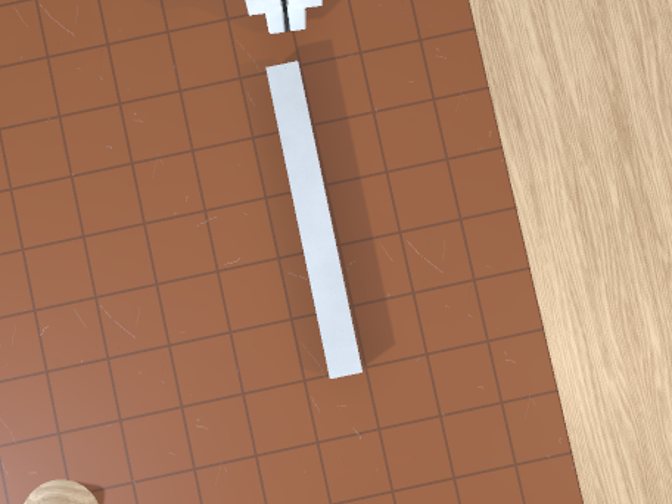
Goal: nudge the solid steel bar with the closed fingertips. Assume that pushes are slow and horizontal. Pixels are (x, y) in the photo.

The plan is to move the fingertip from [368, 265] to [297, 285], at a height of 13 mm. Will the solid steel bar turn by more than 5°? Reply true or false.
true
